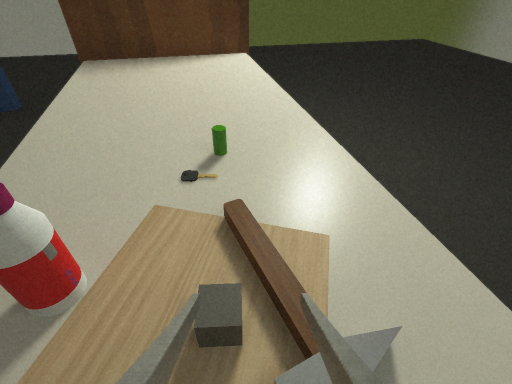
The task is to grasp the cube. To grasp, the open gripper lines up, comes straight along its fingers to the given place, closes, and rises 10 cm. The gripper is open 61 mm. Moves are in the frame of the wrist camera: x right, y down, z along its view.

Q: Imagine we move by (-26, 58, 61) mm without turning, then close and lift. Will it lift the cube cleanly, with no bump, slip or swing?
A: Yes.

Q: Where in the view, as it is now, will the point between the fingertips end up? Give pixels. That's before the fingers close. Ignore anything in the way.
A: (220, 340)
